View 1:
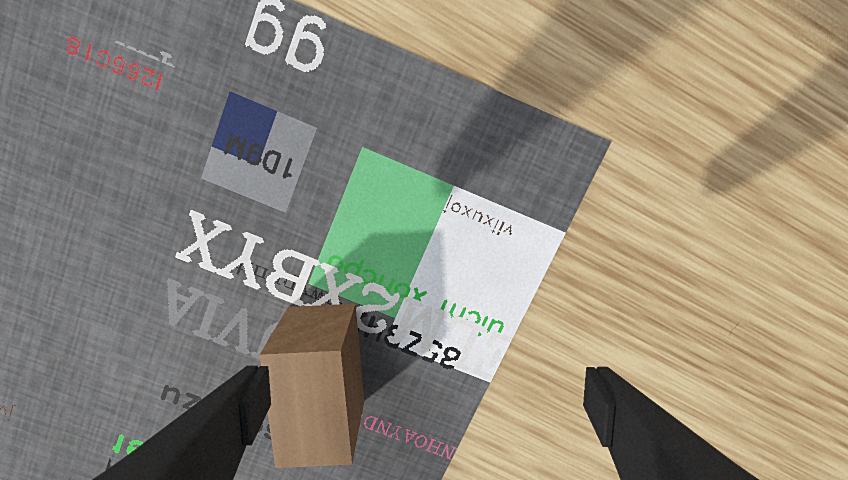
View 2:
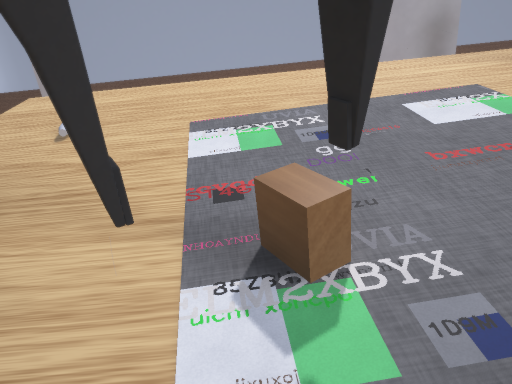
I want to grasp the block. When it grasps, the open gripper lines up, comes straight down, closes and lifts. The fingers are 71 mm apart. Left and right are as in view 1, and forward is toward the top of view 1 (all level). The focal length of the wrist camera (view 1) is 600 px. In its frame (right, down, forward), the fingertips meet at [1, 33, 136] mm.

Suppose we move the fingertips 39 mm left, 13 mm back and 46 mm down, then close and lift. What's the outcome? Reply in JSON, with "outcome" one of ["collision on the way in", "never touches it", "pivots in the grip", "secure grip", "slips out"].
{"outcome": "secure grip"}
